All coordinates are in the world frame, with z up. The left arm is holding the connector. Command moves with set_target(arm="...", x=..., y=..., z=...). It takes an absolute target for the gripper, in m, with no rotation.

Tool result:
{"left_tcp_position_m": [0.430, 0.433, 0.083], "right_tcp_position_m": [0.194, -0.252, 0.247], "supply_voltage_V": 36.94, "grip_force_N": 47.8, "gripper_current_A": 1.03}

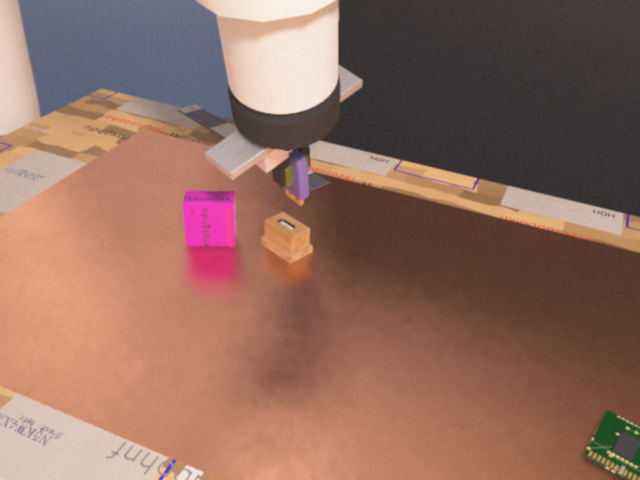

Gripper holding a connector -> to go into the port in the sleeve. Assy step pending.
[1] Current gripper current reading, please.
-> 1.03 A
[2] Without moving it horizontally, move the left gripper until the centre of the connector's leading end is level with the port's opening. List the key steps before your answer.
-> Now at [0.430, 0.433, 0.083]
Move by [0.000, 0.000, -0.012]
x: 0.430 + 0.000 = 0.430
y: 0.433 + 0.000 = 0.433
z: 0.083 - 0.012 = 0.071
Answer: set_target(arm="left", x=0.430, y=0.433, z=0.071)
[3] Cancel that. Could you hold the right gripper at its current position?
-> set_target(arm="right", x=0.194, y=-0.252, z=0.247)
